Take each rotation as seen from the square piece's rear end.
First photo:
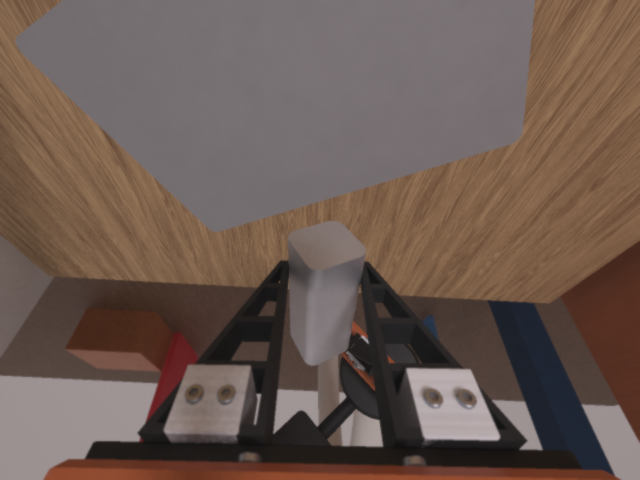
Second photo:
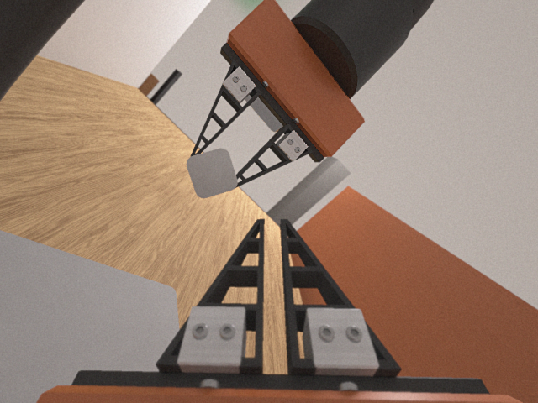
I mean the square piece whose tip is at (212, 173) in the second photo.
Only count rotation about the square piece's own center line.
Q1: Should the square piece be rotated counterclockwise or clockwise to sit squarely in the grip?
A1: Clockwise
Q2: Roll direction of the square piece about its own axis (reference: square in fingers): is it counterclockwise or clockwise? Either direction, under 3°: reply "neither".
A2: Counterclockwise
